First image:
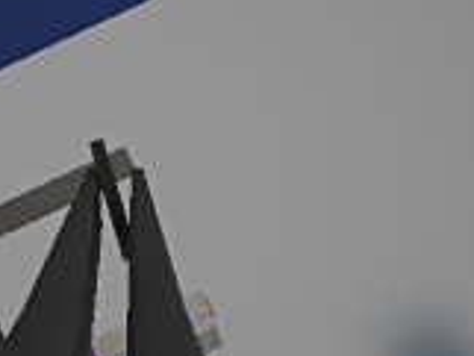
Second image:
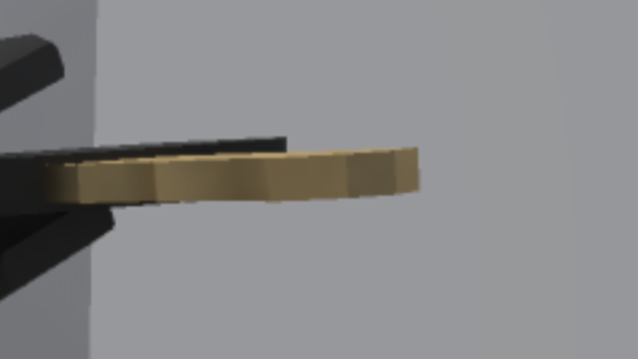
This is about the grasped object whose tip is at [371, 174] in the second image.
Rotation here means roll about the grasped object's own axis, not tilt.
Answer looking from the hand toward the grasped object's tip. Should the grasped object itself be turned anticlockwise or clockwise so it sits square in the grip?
Clockwise
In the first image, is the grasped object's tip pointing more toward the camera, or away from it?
Away
